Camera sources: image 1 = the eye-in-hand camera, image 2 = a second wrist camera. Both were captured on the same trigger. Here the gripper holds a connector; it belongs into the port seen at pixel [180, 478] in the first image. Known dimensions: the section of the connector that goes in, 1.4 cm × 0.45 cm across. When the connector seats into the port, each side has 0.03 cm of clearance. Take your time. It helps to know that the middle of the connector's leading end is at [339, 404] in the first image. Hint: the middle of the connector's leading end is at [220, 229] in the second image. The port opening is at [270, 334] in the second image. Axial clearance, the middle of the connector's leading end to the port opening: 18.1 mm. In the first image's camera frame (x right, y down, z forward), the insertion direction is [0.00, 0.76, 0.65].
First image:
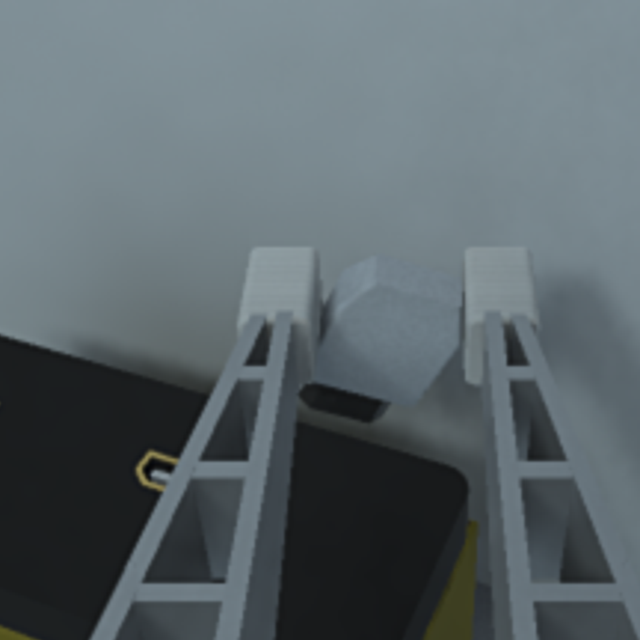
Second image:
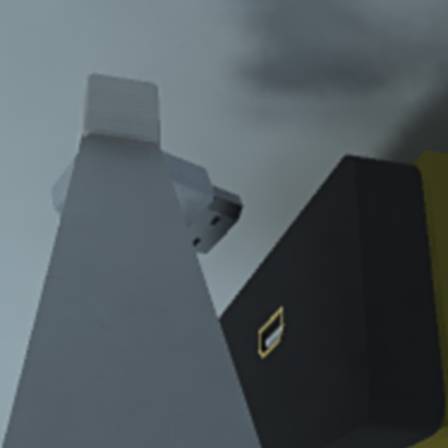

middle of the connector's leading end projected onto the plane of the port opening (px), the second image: [313, 242]
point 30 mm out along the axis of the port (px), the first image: [152, 345]
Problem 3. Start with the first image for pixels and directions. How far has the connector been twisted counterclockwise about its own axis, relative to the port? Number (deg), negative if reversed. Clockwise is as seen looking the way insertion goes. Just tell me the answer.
21
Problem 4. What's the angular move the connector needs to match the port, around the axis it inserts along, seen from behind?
21 degrees clockwise
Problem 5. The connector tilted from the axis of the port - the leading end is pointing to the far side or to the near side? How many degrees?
far side, 16°
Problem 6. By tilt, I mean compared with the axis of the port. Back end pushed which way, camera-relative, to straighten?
Away from the camera.
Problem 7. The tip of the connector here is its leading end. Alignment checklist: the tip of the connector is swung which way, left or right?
left
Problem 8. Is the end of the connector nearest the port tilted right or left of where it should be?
left
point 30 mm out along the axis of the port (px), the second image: [129, 316]
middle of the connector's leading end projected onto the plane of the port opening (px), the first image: [344, 481]
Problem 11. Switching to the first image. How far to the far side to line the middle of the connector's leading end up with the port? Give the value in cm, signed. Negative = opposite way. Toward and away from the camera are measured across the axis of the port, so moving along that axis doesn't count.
0.6
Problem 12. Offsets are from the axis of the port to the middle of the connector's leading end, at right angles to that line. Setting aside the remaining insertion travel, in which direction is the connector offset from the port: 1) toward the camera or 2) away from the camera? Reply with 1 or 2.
1
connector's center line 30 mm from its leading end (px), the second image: [84, 179]
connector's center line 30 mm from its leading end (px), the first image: [412, 292]
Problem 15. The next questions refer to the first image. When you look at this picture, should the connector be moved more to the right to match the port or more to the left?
left
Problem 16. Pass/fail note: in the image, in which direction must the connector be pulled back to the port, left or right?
Left
